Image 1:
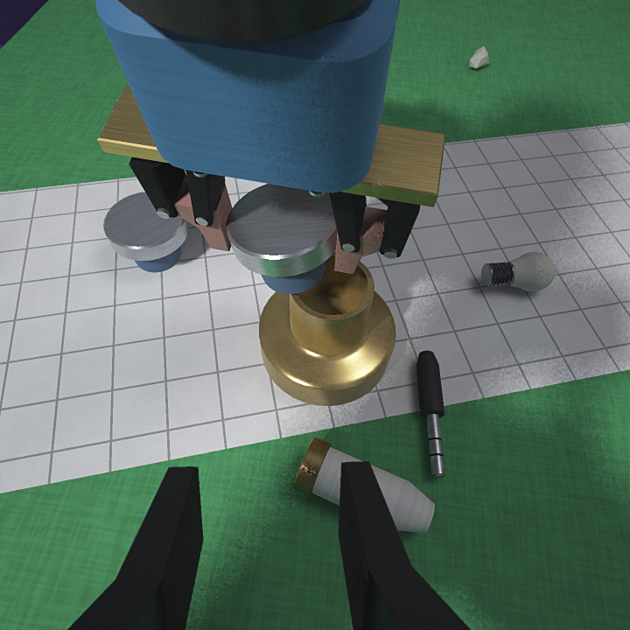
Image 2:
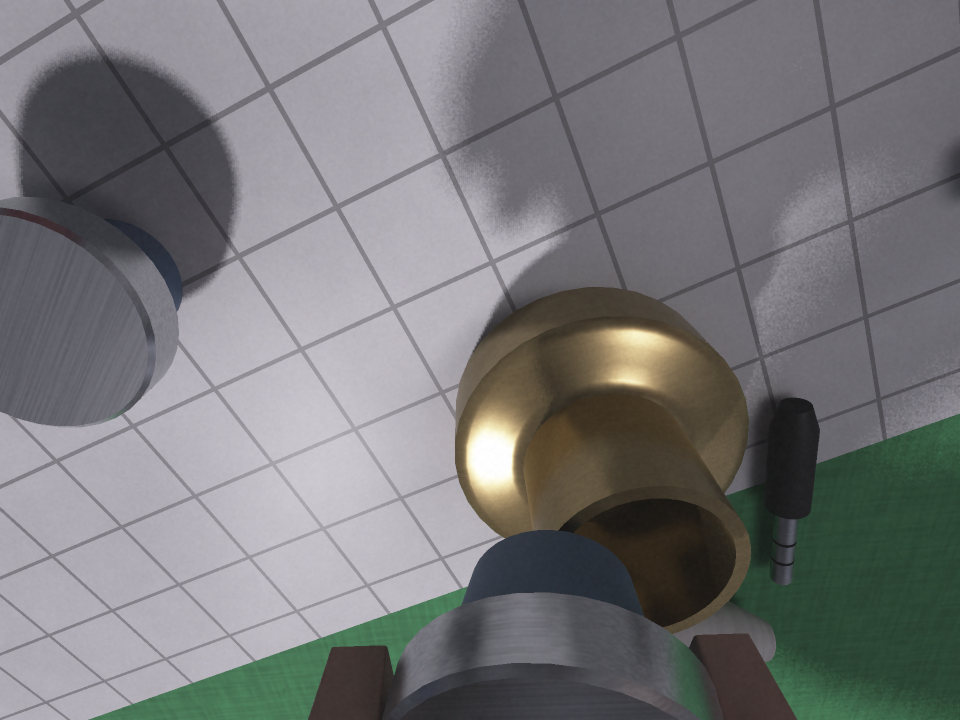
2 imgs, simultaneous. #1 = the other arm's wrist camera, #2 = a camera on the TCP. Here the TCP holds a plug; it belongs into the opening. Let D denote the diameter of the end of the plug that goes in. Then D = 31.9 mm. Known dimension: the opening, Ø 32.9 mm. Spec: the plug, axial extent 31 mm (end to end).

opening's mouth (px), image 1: [332, 284]
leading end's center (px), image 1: [293, 269]
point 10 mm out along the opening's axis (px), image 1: [333, 270]
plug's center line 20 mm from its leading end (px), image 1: [286, 236]
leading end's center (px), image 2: [550, 593]
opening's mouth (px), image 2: [644, 569]
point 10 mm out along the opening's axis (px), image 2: [662, 616]
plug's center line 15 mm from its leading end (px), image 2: [550, 672]
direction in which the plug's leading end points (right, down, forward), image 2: [0.12, -0.42, 0.90]
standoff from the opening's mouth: 4.9 mm
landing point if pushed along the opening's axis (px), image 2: [547, 571]
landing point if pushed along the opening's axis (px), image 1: [293, 276]
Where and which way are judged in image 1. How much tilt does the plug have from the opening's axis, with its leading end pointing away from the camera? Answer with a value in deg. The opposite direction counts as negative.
-3
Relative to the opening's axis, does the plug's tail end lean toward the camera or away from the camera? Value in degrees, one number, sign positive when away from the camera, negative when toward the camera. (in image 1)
3
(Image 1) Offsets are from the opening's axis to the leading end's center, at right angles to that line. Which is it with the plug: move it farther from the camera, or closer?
Move it closer to the camera, 3.4 mm.
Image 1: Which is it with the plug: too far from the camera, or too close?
Too far from the camera, 3.4 mm.
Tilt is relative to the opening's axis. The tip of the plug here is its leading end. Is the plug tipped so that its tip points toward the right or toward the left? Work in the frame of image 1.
Its tip points toward the right.
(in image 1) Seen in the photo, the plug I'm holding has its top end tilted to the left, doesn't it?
Yes
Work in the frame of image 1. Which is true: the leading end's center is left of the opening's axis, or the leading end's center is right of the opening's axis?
left
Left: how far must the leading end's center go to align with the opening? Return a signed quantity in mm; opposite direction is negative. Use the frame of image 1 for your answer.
-17.5
